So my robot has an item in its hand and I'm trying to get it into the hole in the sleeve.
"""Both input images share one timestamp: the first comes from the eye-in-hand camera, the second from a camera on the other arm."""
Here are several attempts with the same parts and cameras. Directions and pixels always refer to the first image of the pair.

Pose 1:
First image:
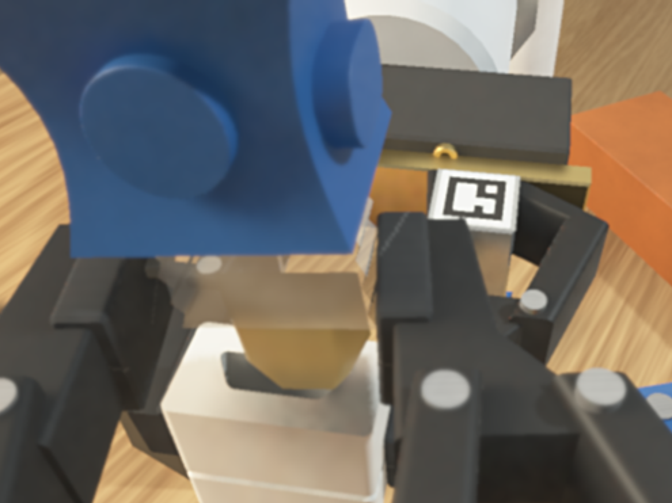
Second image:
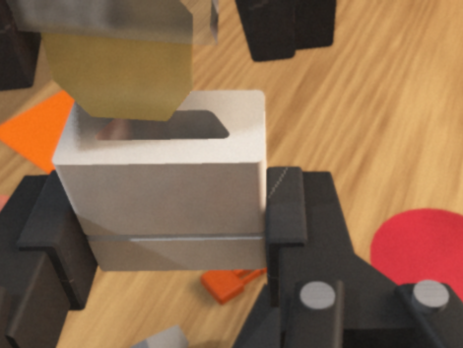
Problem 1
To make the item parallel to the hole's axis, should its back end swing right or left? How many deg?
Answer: right, 6 degrees

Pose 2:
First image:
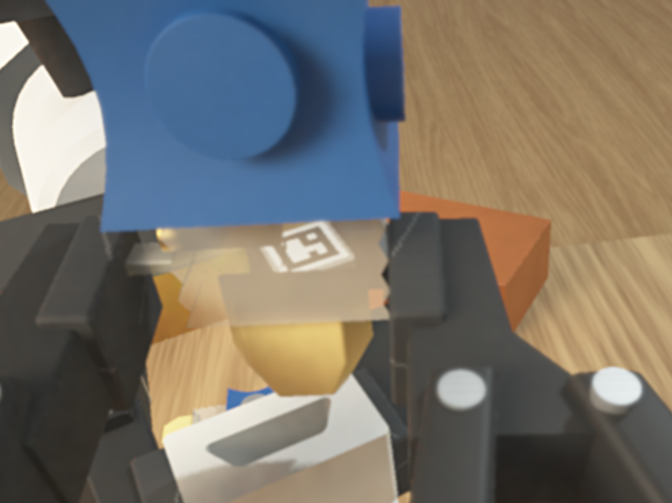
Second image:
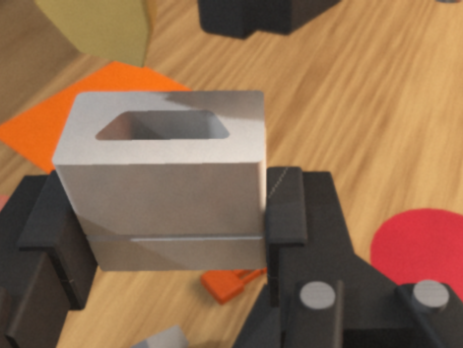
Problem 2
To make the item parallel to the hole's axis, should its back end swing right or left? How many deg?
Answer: left, 2 degrees
